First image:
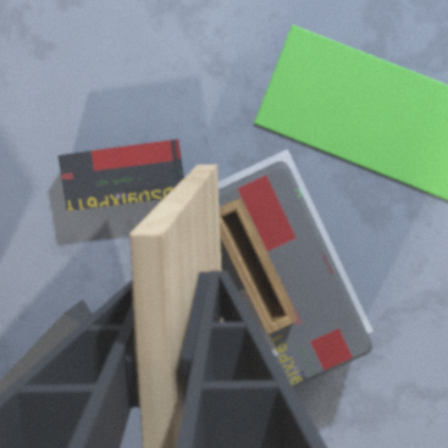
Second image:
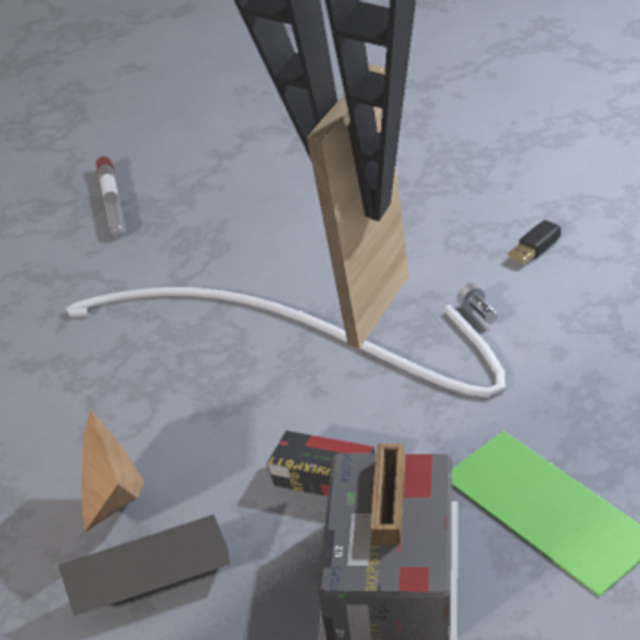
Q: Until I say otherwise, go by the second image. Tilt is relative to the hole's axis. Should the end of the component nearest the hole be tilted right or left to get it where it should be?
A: left
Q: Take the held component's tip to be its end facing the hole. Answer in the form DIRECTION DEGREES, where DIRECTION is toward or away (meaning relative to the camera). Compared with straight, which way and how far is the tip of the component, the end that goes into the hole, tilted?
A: away 3.7
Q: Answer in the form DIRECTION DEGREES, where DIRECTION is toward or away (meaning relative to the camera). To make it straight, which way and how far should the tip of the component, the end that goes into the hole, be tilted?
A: toward 3.7
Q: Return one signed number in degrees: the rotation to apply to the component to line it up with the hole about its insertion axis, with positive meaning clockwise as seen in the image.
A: -24.0
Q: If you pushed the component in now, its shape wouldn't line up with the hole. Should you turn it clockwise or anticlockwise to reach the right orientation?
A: Turn it anticlockwise.
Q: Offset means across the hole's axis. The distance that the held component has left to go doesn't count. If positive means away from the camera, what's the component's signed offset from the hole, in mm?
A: +21 mm
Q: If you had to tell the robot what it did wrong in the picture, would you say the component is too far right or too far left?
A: I'd say it's too far right.
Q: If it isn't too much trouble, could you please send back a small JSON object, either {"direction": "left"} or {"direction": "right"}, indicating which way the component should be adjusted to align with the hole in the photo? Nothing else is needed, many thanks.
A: {"direction": "left"}
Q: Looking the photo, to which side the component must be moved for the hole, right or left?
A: Left
